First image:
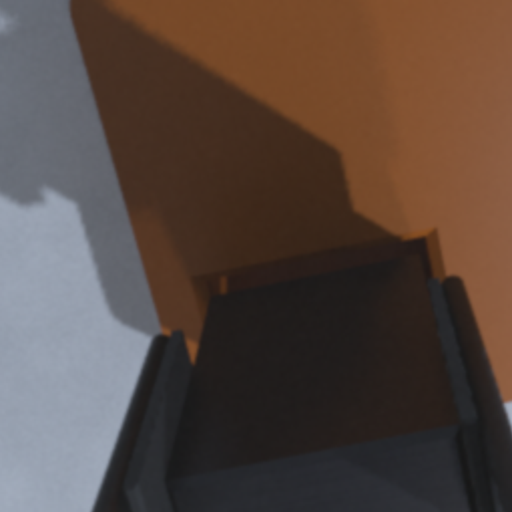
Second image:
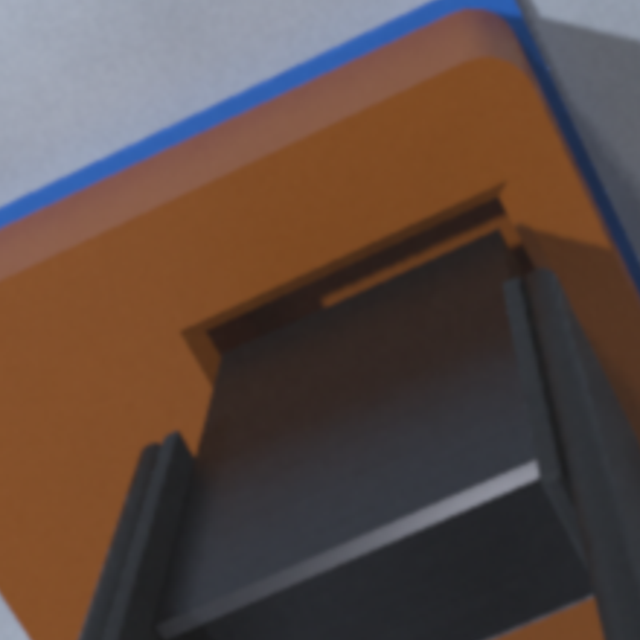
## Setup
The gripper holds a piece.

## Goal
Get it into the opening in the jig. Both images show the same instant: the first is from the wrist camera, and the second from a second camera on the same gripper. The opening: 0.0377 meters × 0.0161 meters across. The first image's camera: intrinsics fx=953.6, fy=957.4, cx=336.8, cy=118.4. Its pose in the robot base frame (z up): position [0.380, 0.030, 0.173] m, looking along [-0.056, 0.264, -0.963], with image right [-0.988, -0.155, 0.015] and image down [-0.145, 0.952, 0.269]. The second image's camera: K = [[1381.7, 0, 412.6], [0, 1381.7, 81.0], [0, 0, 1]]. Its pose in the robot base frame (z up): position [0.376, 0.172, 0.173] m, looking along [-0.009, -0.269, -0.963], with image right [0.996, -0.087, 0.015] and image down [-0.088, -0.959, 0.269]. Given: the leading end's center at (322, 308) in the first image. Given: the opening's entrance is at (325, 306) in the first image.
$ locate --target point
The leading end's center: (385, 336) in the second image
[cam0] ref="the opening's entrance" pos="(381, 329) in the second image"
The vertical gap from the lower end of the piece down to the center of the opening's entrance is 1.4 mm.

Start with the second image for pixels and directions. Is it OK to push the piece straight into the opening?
Yes. It's lined up and straight, so push it straight in.
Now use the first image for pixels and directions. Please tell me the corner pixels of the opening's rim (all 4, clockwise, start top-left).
(204, 285), (427, 240), (444, 327), (227, 370)
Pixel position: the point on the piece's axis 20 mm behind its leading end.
(323, 372)
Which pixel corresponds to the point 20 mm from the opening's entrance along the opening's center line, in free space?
(325, 369)
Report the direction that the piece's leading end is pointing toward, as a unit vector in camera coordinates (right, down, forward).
[-0.02, -0.27, 0.96]
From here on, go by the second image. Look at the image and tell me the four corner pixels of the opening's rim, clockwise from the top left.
(202, 338), (499, 202), (559, 320), (268, 450)
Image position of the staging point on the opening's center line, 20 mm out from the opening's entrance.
(379, 417)
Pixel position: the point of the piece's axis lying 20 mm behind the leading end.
(384, 426)
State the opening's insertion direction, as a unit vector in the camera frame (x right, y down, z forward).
[-0.02, -0.27, 0.96]
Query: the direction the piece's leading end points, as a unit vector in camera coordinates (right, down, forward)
[-0.02, -0.27, 0.96]
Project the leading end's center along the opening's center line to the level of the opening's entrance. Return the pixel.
(385, 331)
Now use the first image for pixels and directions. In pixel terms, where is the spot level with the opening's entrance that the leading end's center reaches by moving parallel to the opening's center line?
(322, 305)
